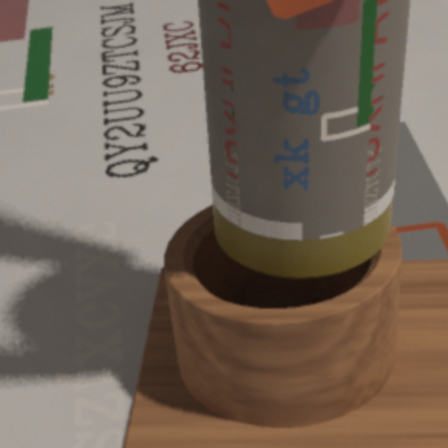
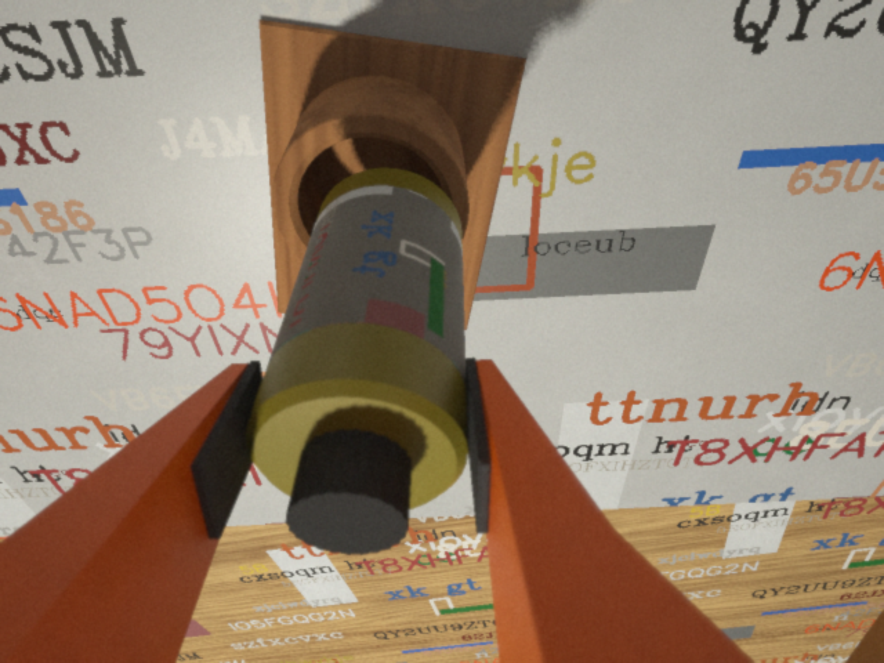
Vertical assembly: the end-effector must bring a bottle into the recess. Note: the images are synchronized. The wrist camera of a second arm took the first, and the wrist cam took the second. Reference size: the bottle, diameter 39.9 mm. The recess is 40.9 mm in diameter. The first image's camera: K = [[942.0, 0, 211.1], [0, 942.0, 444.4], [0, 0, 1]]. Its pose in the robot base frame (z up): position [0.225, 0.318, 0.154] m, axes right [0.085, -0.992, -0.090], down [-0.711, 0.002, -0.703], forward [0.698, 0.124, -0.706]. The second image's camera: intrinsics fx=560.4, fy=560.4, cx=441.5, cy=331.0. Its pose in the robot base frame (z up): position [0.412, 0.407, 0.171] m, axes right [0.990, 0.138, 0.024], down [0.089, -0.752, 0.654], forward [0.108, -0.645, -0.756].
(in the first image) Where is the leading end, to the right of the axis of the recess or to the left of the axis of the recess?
right
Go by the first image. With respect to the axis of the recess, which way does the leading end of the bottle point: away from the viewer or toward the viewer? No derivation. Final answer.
away
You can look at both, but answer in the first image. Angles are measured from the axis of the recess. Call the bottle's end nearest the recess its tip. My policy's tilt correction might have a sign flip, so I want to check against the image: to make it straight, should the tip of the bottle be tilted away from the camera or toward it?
The tip should be tilted toward the camera.
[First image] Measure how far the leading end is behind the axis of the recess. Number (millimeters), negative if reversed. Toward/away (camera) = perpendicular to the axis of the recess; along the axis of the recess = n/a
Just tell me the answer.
5
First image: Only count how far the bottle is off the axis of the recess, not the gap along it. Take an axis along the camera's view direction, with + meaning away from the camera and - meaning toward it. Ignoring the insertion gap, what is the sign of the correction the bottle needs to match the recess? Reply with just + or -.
-
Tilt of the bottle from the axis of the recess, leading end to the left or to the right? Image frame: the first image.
left
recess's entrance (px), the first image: [281, 248]
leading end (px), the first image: [301, 231]
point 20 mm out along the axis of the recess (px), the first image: [277, 168]
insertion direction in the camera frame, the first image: [0.09, 0.70, 0.71]
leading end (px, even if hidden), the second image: [390, 231]
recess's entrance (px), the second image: [371, 212]
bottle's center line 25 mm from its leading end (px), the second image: [382, 285]
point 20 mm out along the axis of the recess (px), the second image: [366, 252]
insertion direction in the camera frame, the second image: [-0.02, -0.65, 0.76]
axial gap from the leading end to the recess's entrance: 1 mm
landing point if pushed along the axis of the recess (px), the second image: [390, 229]
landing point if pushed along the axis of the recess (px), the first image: [301, 234]
